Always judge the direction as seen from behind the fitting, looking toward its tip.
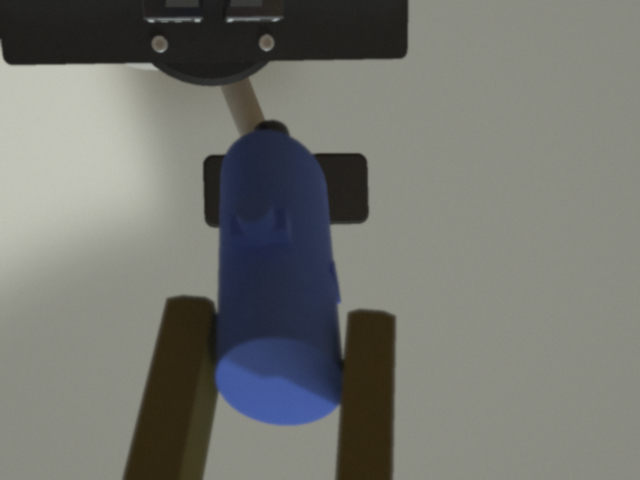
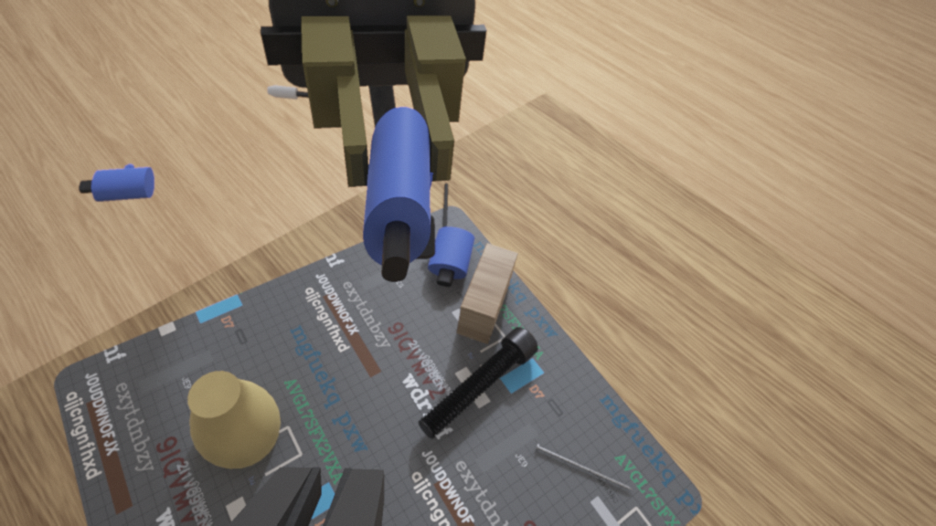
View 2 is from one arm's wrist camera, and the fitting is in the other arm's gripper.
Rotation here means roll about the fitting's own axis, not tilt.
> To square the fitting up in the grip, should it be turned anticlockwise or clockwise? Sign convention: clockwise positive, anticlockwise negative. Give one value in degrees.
8
